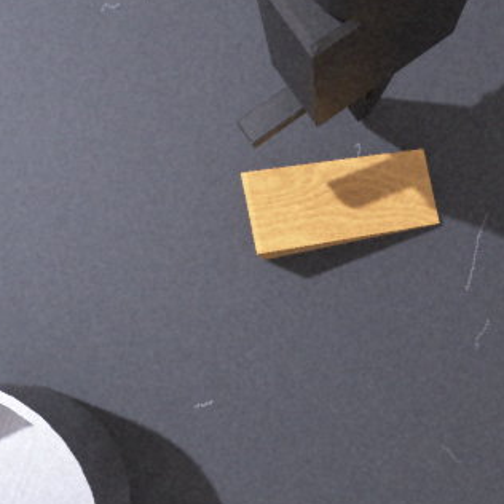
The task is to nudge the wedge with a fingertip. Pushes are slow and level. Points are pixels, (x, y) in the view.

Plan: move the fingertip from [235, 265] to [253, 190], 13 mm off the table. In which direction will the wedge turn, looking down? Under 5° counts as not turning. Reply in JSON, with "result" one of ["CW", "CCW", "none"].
{"result": "CW"}
